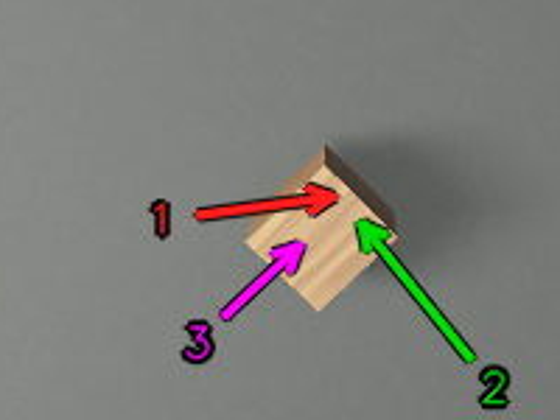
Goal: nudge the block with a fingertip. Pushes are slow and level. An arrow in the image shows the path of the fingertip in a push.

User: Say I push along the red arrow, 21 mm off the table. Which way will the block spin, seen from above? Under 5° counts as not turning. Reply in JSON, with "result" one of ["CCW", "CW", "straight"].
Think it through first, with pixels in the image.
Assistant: The push goes from (199, 215) to (332, 196).
In the image, it goes mostly right.
The center of mass is at (322, 225). Projected to the push's height, it's at (321, 230).
The push's line passes above the center of mass.
Pushing right, above the center of mass, turns it clockwise.
Answer: {"result": "CW"}
